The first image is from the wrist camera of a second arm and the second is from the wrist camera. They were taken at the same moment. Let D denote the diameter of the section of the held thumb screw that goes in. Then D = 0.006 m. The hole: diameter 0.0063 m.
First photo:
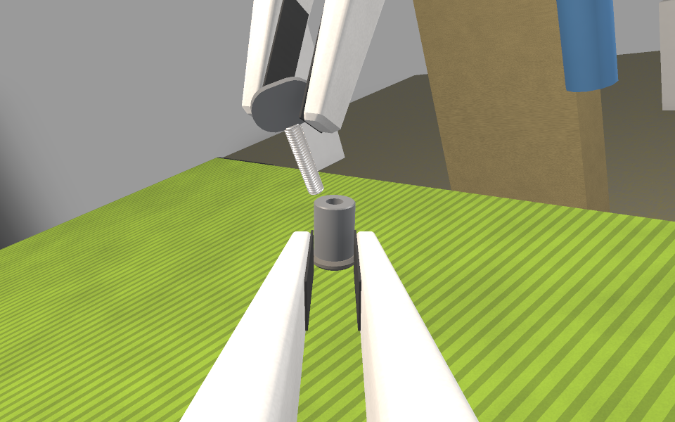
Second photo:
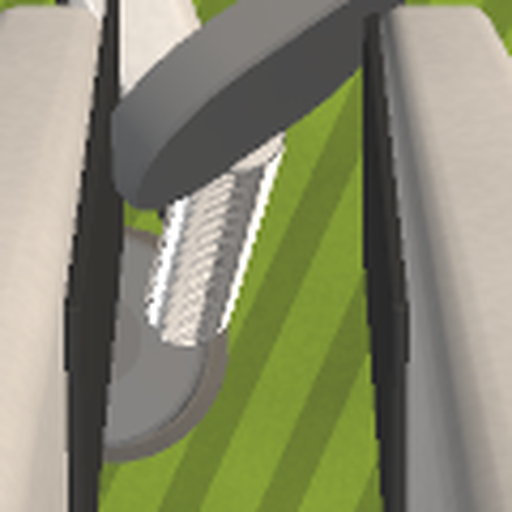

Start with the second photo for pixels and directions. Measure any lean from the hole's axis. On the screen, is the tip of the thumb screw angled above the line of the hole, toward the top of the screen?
No
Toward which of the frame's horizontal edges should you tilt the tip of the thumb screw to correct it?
Toward the top edge
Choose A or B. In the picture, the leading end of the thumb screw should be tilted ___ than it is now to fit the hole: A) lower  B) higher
B
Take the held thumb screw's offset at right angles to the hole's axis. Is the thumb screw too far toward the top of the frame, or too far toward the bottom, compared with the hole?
Too far toward the top
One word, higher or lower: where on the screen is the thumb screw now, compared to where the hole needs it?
higher
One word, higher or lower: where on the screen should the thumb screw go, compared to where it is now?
lower
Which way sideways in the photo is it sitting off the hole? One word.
right
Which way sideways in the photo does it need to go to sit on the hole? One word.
left
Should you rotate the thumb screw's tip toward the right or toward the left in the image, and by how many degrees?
Toward the right, 8°
